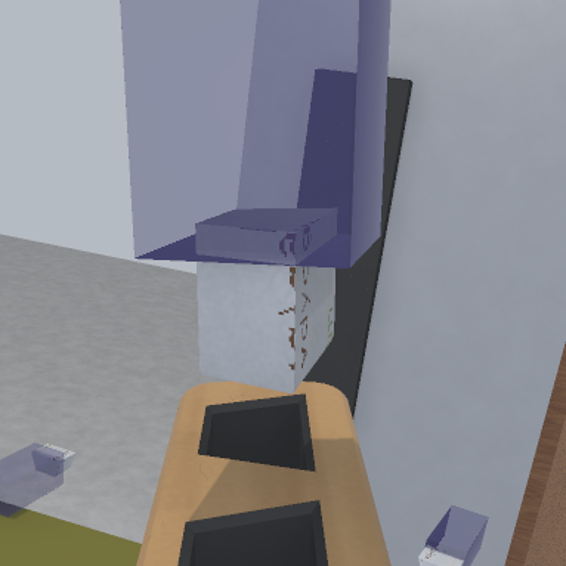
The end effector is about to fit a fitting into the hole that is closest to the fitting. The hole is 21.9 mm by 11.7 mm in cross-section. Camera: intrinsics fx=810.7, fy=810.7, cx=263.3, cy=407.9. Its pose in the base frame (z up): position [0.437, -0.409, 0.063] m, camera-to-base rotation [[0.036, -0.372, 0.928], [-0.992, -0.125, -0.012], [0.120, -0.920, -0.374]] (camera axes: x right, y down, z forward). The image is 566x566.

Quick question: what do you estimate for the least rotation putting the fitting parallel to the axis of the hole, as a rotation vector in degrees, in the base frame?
[0, -2, 0]
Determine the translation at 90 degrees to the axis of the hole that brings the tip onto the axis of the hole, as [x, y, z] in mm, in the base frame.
[7.7, 1.6, -0.2]
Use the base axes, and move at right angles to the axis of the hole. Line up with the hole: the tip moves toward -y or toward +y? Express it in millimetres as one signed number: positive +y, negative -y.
1.6
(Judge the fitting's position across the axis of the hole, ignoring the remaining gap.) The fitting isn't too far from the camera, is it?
No, it isn't.
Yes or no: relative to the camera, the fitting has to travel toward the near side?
No
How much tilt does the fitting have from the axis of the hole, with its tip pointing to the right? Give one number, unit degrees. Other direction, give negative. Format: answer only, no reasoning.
0
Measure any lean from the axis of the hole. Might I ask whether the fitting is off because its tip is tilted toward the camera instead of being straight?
Yes
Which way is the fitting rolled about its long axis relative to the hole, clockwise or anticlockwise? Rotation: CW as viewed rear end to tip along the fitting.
clockwise
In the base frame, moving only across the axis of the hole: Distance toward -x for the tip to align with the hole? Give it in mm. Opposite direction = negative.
-7.7
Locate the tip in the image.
(267, 361)
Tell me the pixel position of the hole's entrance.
(256, 428)
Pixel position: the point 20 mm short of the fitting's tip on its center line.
(267, 174)
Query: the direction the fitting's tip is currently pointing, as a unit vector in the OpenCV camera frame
[0.00, 0.94, 0.34]
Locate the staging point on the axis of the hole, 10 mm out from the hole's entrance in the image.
(255, 352)
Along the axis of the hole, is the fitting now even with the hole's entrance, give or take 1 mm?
no
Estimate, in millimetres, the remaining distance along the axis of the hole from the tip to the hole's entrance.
11.4 mm
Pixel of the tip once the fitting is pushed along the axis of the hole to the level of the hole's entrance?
(267, 454)
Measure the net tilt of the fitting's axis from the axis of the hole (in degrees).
2
